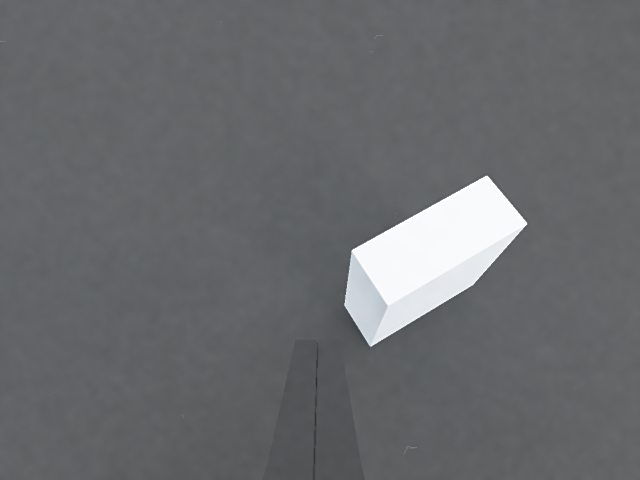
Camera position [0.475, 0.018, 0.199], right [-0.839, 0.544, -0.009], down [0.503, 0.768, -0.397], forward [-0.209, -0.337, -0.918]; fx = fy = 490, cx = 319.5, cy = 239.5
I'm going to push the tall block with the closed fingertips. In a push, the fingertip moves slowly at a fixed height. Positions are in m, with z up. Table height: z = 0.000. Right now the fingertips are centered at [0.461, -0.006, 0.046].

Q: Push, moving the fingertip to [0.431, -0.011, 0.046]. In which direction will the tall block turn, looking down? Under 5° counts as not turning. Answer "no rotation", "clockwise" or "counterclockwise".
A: no rotation

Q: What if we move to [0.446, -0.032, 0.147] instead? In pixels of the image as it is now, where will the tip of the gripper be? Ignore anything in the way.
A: [305, 16]

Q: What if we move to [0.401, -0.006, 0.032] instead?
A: [458, 269]

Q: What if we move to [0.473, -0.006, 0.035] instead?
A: [288, 382]

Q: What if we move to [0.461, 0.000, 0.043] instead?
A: [328, 372]

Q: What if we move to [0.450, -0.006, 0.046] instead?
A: [347, 334]

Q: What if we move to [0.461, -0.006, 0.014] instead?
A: [318, 370]
